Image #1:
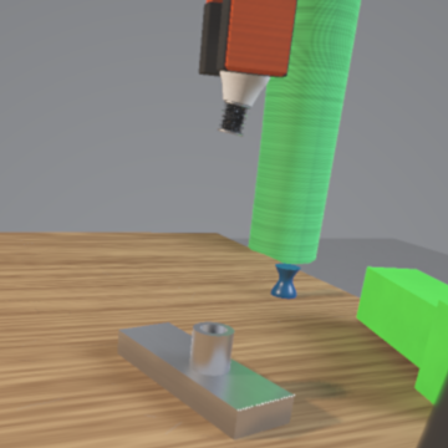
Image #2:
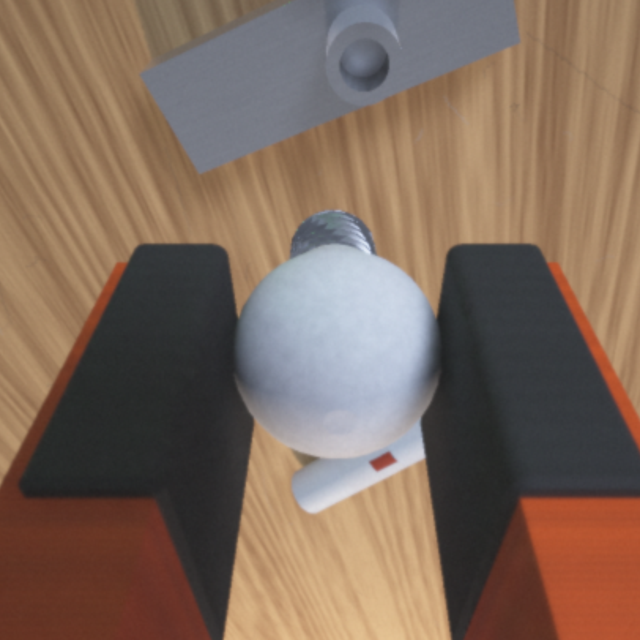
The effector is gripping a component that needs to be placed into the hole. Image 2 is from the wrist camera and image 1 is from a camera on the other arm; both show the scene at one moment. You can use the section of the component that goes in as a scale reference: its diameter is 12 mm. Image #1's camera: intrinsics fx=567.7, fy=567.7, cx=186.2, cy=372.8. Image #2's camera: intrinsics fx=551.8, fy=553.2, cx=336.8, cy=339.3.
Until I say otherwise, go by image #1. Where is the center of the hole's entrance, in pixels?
(213, 328)

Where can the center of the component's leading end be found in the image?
(230, 133)

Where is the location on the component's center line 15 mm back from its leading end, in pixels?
(239, 95)

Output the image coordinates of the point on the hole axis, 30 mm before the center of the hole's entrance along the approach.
(220, 266)

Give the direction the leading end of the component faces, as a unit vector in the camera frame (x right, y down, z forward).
[-0.23, 0.89, 0.39]

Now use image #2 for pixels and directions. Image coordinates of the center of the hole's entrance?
(364, 65)

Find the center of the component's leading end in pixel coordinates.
(332, 248)

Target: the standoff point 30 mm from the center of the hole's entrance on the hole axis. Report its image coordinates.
(369, 107)

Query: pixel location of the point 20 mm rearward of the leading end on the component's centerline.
(336, 325)

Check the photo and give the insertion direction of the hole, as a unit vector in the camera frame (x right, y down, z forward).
[0.00, -0.67, 0.74]

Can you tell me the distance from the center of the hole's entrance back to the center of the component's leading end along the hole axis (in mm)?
85.4

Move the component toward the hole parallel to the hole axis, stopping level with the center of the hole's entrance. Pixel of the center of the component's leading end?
(334, 65)

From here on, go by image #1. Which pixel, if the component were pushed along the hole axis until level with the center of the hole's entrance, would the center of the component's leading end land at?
(209, 323)

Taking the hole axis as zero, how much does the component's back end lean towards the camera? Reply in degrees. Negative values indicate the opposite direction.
-1

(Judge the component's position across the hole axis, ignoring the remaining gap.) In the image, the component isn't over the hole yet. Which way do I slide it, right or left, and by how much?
Right, 2.1 mm

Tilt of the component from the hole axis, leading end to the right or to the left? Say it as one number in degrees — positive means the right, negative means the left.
-8

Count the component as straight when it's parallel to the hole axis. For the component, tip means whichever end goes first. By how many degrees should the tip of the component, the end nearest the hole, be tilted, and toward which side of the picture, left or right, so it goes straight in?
8° to the right

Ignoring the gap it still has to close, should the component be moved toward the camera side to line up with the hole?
Yes

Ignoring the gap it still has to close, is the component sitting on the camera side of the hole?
No

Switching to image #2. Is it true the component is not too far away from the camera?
Yes

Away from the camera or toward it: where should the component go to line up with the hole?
Away from it
